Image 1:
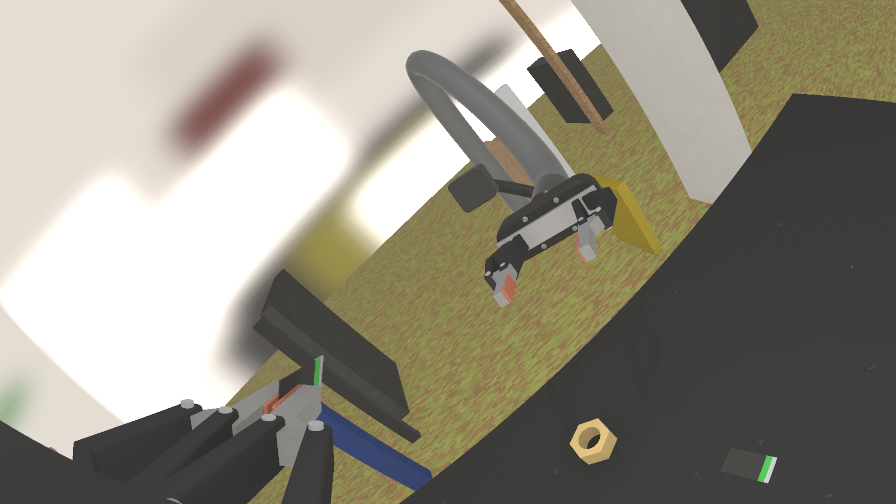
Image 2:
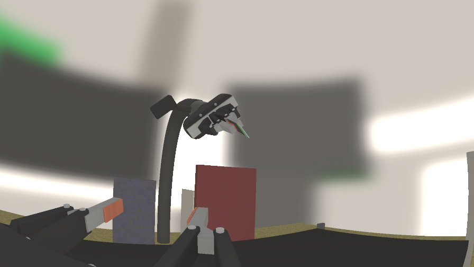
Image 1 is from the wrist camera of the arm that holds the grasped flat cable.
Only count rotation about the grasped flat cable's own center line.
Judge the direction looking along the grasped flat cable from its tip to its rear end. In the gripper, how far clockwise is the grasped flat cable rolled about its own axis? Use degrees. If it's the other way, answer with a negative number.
-6

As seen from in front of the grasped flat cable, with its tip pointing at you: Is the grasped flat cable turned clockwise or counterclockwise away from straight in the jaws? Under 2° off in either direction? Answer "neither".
Counterclockwise

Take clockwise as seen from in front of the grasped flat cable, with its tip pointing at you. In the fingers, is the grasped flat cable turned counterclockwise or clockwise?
Counterclockwise
